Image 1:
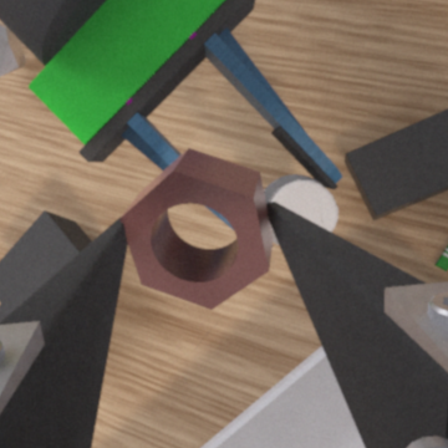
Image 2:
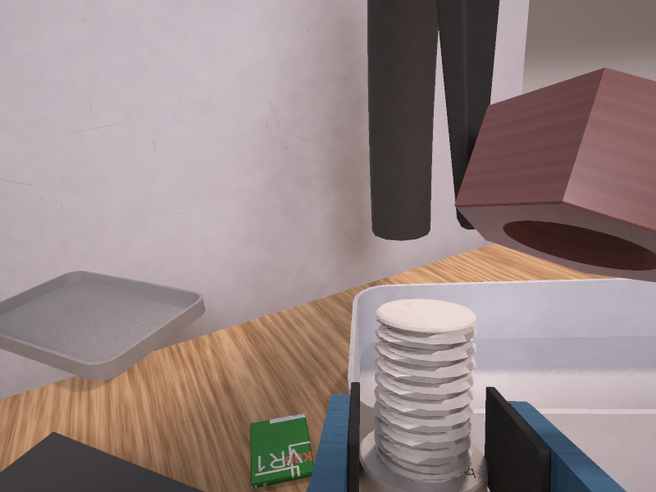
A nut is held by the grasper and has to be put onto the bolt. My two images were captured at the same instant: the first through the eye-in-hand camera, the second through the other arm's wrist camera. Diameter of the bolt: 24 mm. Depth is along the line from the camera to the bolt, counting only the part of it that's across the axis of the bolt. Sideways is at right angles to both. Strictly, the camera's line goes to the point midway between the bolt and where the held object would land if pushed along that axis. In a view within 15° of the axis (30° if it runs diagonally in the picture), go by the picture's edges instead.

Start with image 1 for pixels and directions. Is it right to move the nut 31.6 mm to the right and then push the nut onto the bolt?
Not yet. Tilt the nut's back end 4.6° to the right and 23.0° toward the top of the picture, pivoting on its leading end. Then make that move, and guide it straight on.
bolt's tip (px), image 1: (303, 214)
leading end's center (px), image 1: (206, 214)
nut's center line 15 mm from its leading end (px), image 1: (197, 235)
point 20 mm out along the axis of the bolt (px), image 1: (309, 216)
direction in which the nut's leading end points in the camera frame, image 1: [0.21, -0.43, 0.88]
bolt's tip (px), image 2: (425, 310)
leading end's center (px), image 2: (575, 246)
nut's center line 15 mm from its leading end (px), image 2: (600, 168)
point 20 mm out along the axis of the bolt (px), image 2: (427, 226)
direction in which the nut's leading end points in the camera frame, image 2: [-0.34, 0.94, -0.08]
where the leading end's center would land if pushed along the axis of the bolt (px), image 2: (568, 346)
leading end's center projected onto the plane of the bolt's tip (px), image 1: (211, 212)
